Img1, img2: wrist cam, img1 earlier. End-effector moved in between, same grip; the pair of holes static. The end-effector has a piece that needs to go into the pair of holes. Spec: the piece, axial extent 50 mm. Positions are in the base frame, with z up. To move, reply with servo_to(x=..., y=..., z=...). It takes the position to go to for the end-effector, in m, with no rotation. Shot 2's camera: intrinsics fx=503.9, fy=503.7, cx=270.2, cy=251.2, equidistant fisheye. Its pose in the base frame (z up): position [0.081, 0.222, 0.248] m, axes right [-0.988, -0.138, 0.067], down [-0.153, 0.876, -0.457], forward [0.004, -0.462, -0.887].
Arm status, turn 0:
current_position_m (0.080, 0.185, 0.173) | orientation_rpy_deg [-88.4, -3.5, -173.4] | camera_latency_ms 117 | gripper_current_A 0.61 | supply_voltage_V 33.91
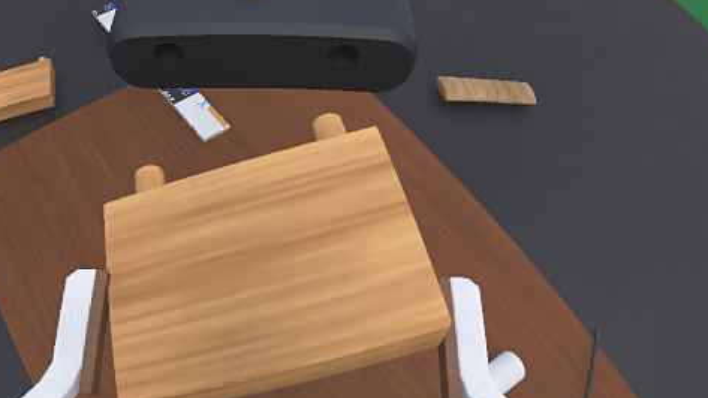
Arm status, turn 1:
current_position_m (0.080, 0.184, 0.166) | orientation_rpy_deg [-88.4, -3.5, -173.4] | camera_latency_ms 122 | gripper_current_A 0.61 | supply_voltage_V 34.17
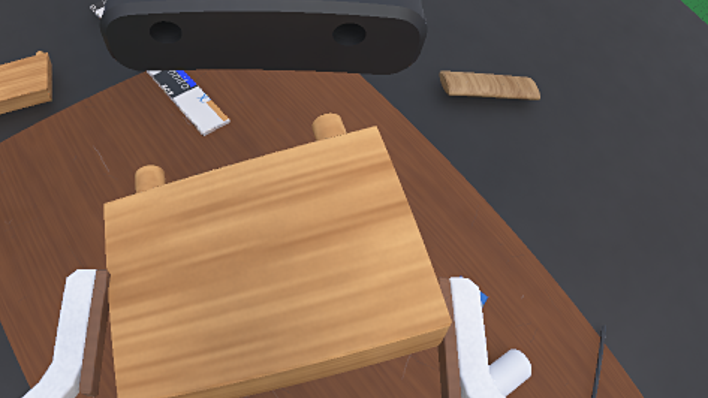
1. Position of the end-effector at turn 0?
(0.080, 0.185, 0.173)
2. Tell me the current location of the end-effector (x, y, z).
(0.080, 0.184, 0.166)
